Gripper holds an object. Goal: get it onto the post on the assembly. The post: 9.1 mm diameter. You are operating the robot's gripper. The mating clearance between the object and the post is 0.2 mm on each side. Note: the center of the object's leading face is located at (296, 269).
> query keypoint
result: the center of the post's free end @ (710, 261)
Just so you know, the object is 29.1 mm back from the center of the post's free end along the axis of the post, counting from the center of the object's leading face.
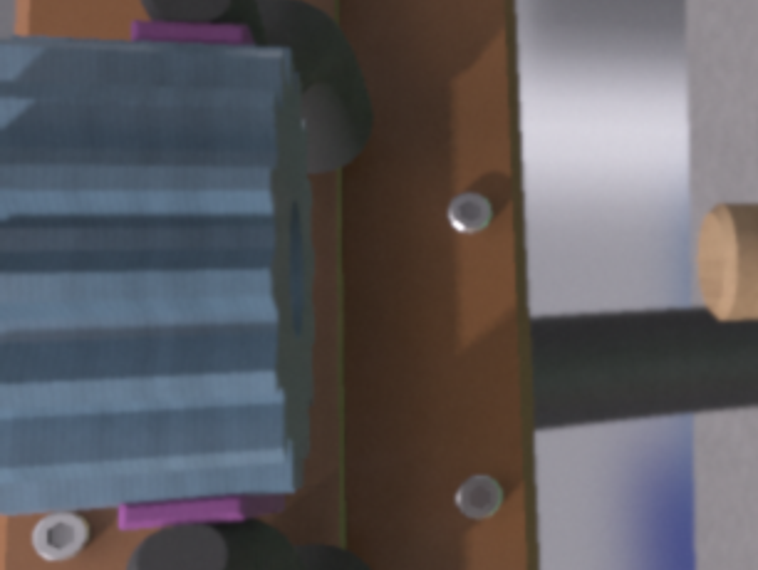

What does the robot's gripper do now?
It's lined up and straight, so push it straight on.
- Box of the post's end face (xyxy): [697, 212, 724, 310]
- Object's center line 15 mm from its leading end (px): (34, 274)
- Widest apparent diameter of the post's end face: 97 px
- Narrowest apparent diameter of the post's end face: 27 px
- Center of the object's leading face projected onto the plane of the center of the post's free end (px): (710, 262)
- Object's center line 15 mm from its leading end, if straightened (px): (34, 274)
